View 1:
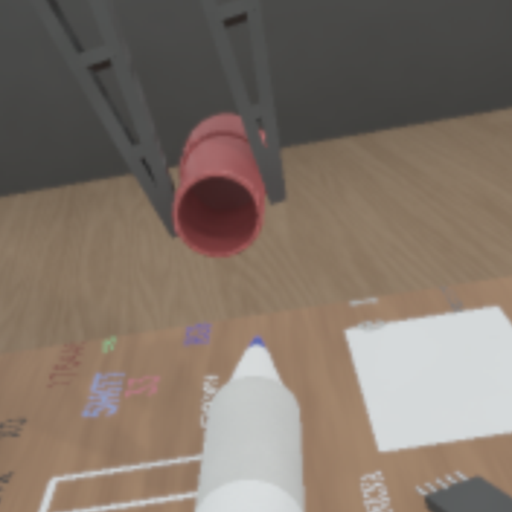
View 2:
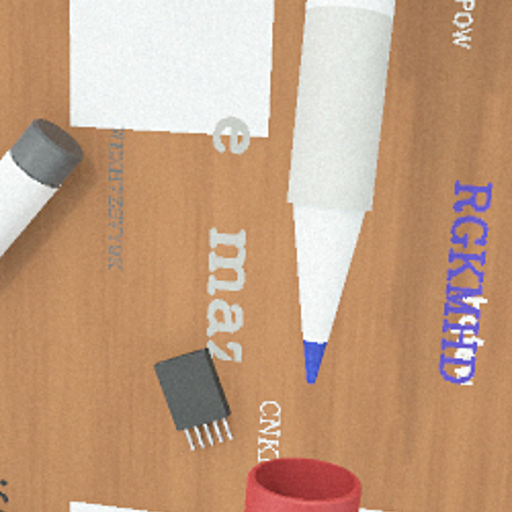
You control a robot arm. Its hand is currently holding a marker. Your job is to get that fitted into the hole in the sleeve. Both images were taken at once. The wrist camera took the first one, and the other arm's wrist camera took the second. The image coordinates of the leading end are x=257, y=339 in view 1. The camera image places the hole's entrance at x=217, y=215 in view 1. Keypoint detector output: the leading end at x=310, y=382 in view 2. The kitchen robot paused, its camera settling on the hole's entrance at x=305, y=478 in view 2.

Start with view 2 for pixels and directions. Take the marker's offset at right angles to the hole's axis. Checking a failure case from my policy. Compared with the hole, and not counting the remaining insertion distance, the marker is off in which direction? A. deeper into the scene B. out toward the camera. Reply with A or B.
A
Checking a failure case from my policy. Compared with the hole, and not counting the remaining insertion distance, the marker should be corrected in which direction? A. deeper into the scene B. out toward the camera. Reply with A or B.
B
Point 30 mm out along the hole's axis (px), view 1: x=211, y=256
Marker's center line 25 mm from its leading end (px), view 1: x=255, y=385
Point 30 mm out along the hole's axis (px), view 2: x=321, y=322
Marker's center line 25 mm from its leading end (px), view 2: x=322, y=273
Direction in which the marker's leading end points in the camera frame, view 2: [-0.11, 0.99, 0.14]
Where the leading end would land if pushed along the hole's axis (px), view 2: x=306, y=428
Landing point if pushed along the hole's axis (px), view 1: x=258, y=322
